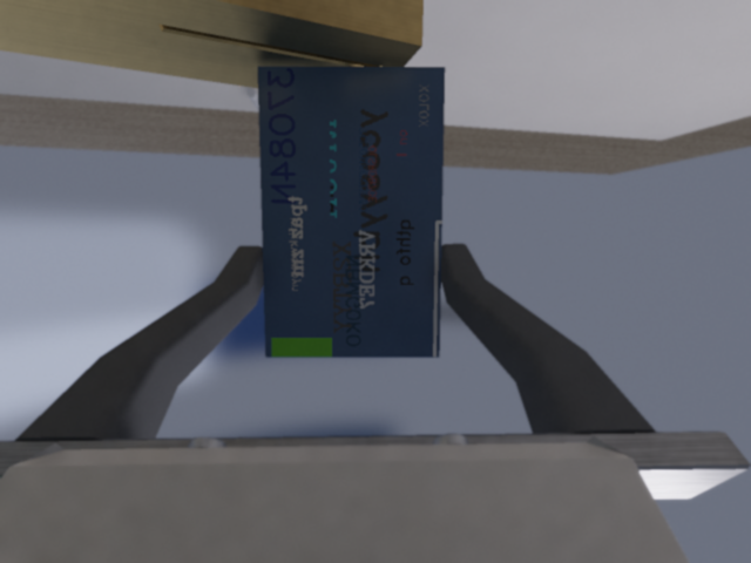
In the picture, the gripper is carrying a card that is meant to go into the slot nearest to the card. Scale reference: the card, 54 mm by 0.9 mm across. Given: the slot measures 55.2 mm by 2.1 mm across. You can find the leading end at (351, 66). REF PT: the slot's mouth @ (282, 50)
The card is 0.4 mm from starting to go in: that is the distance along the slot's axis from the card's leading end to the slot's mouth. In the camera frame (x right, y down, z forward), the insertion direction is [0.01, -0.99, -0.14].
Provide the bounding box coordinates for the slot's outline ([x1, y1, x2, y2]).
[162, 25, 379, 70]

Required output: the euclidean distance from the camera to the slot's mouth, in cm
11.1 cm

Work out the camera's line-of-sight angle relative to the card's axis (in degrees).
62.3°

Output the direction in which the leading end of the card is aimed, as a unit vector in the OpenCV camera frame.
[0.00, -1.00, -0.09]

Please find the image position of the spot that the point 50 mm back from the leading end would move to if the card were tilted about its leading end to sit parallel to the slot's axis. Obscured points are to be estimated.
(351, 241)

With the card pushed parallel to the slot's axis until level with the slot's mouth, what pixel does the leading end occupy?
(351, 65)

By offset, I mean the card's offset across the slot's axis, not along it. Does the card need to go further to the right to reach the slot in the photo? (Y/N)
N

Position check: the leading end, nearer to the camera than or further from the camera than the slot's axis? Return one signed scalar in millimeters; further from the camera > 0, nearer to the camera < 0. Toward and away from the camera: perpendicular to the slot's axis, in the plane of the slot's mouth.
4.5

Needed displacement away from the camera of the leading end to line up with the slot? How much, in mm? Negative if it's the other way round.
-4.5

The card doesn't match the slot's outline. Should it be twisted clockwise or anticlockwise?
clockwise

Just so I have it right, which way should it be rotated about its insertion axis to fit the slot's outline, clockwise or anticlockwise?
Clockwise

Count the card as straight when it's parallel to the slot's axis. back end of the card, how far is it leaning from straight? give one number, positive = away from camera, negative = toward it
-2.9°

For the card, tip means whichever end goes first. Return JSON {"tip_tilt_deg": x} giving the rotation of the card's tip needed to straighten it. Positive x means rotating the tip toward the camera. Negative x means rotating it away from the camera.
{"tip_tilt_deg": 2.9}
